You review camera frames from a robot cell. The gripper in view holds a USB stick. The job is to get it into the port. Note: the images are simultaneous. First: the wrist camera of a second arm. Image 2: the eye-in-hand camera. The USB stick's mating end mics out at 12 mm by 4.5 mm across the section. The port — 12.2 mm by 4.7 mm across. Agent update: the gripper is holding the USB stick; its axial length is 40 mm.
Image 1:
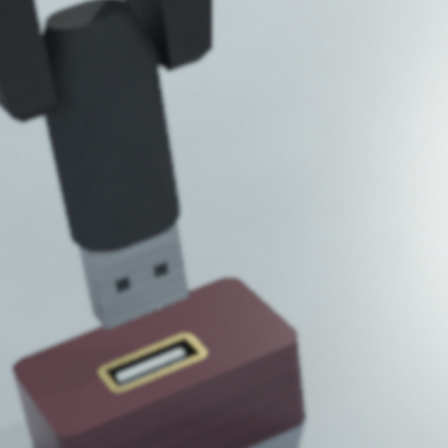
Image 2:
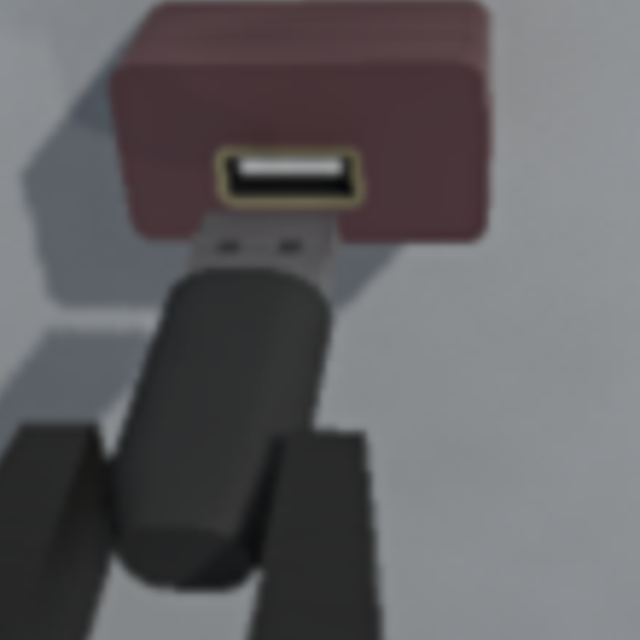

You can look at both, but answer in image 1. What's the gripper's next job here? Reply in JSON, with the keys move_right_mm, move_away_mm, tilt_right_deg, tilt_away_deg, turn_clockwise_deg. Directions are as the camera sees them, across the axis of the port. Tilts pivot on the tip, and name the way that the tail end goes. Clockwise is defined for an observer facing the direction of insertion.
{"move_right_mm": 0.1, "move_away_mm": 0.1, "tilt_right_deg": 0, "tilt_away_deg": 0, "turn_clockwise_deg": 0}

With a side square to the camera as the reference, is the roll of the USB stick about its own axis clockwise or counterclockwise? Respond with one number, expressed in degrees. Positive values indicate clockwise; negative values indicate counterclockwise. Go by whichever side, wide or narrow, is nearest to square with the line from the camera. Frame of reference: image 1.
-19

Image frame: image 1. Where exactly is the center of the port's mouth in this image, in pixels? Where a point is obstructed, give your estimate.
(152, 362)

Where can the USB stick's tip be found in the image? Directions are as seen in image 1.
(141, 306)

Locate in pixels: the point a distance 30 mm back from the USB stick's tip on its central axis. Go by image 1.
(101, 93)

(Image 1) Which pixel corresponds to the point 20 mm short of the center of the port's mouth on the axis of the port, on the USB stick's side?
(128, 234)

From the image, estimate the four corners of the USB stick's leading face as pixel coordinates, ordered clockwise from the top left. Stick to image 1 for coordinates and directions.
(92, 315), (175, 282), (190, 297), (106, 331)

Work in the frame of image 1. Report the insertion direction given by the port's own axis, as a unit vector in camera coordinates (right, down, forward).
[0.17, 0.80, 0.58]

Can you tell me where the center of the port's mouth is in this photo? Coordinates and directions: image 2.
(289, 177)

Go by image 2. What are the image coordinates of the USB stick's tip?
(272, 231)

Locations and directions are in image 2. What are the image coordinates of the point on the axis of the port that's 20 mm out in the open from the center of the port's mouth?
(253, 303)

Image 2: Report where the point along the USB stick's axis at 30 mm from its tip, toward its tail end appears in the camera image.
(209, 462)

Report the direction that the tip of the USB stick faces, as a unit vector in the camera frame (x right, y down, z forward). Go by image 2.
[0.01, -0.56, 0.83]

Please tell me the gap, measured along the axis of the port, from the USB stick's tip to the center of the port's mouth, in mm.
9.2 mm

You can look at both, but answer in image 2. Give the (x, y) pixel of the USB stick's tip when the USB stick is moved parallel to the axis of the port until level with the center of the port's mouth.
(288, 177)

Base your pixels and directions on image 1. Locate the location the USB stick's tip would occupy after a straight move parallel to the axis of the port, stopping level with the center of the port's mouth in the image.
(152, 362)
